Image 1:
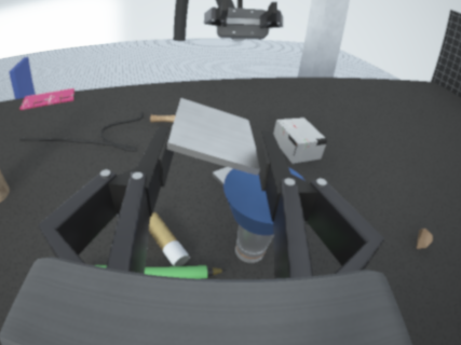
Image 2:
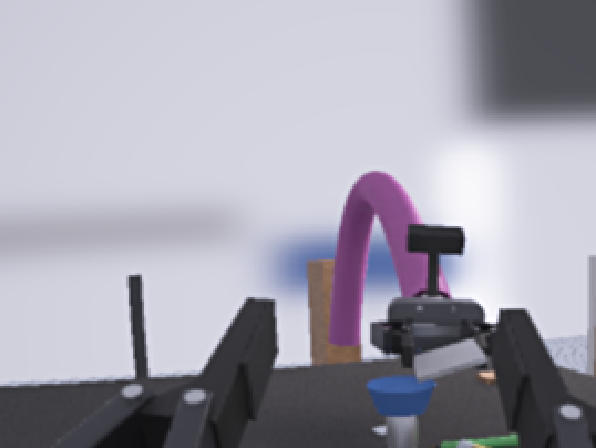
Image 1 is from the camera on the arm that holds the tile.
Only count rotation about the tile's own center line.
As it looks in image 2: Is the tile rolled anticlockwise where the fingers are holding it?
yes
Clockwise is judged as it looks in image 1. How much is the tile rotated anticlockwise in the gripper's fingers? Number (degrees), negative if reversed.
-18
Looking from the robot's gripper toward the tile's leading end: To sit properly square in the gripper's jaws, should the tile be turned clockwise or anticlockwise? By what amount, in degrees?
18 degrees anticlockwise
